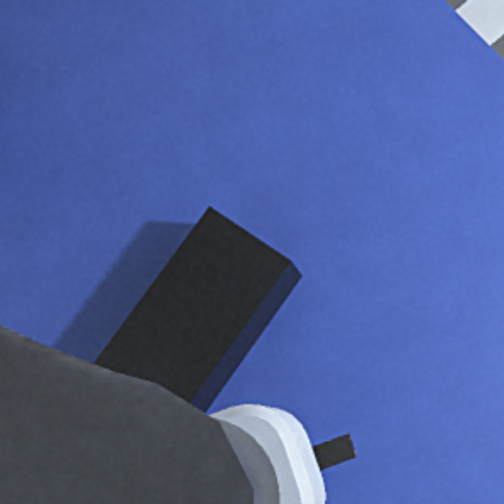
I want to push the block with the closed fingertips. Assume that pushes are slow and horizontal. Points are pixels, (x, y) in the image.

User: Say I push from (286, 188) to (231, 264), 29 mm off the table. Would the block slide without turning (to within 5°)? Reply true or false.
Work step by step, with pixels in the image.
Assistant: In the image, it goes mostly down.
The center of mass is at (200, 322). Projected to the push's height, it's at (192, 318).
The push's line passes through the center of mass.
Pushing down, through the center of mass, slides it with almost no turn.
Answer: true
